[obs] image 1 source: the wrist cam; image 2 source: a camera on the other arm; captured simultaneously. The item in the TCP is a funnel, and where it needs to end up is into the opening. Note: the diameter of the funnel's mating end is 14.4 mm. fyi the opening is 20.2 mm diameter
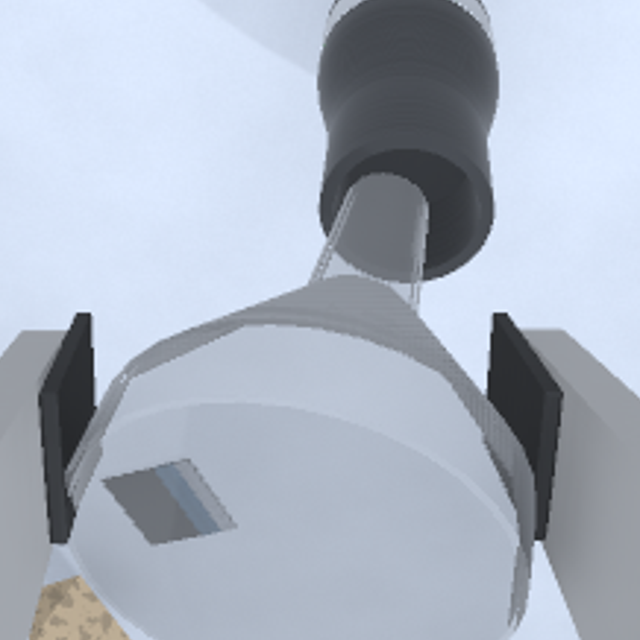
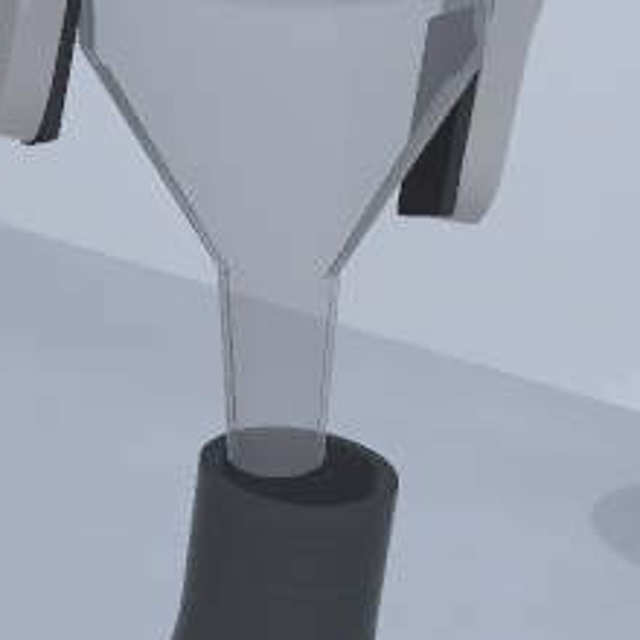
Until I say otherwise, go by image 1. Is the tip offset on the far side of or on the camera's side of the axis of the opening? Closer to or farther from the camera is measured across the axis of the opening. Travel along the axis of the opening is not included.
Camera's side

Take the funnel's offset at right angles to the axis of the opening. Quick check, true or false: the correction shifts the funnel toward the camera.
False

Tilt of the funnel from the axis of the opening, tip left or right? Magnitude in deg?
6.8° right

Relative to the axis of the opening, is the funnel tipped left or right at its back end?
Left

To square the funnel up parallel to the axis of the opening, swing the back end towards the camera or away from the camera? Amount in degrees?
1.3° towards

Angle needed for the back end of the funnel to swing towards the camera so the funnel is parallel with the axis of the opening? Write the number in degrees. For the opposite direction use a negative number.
1.3
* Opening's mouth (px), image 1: (406, 212)
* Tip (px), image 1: (386, 208)
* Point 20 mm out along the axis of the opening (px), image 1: (404, 300)
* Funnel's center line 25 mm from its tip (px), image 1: (355, 324)
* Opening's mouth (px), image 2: (299, 468)
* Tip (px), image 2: (276, 455)
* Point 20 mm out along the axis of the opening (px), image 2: (321, 314)
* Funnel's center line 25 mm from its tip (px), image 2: (279, 263)
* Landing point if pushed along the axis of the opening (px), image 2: (274, 464)
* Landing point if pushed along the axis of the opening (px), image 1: (386, 204)
